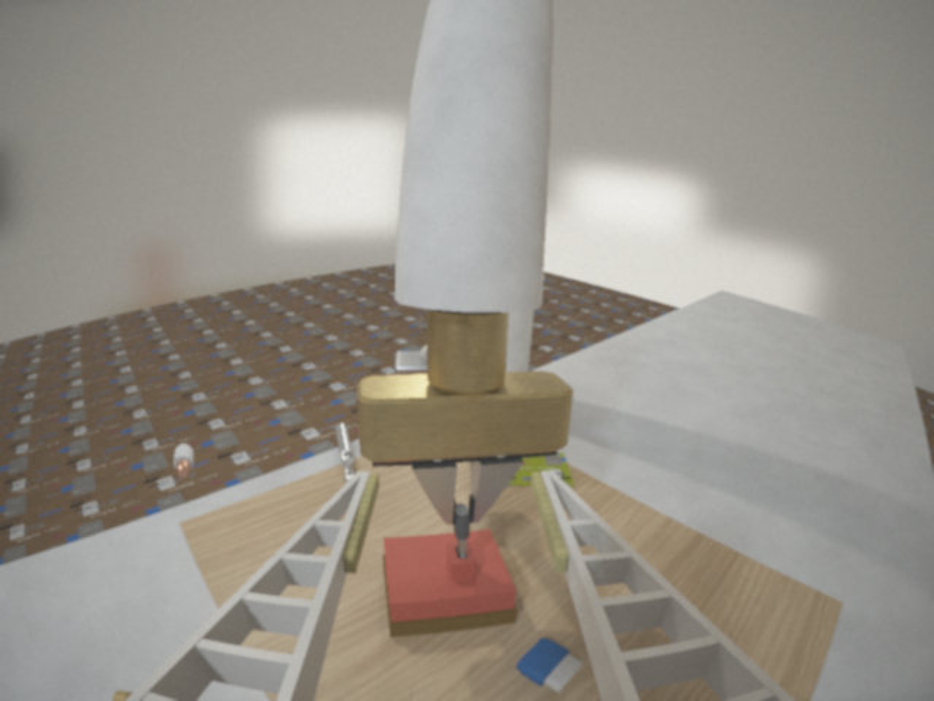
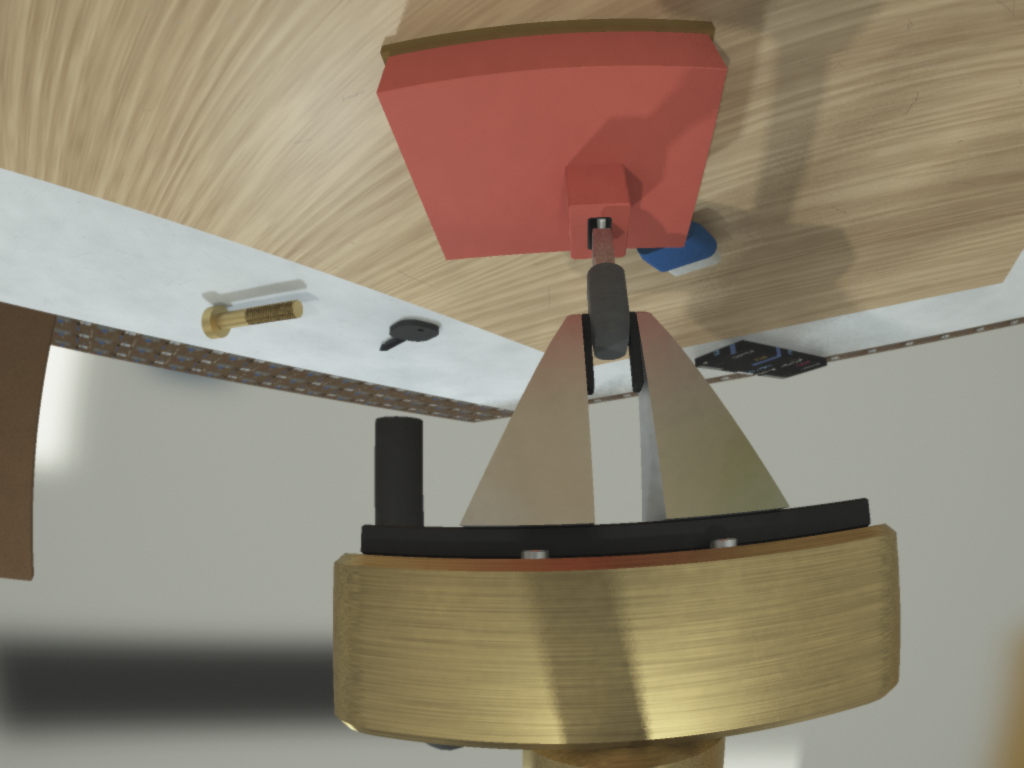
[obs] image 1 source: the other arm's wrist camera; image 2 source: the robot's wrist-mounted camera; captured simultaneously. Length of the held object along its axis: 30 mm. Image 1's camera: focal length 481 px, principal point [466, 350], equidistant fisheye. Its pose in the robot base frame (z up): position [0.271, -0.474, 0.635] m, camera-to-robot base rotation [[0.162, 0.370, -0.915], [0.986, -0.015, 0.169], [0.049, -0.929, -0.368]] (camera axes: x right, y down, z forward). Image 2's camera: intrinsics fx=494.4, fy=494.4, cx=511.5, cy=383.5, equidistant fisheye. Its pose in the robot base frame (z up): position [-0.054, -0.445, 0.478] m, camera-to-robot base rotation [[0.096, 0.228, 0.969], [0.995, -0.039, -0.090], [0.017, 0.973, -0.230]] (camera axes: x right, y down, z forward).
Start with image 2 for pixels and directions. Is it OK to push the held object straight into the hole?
Yes. It's lined up and straight, so push it straight in.

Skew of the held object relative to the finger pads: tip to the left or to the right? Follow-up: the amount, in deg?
0.5° right
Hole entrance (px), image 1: [460, 552]
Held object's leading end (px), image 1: [461, 548]
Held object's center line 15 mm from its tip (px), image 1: [461, 529]
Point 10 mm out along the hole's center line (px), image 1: [461, 539]
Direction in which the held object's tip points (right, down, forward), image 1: [-0.01, 0.98, 0.22]
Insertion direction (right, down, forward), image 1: [-0.02, 0.97, 0.24]
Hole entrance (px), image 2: [599, 233]
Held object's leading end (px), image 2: [600, 242]
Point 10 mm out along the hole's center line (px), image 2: [602, 265]
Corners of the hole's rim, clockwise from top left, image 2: [589, 219], [609, 218], [608, 247], [589, 248]
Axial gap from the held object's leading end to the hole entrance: 3 mm
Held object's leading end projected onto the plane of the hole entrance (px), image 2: [599, 233]
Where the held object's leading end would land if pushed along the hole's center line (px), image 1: [461, 552]

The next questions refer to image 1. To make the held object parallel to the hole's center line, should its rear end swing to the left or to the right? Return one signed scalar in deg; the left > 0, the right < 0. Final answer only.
-0.6
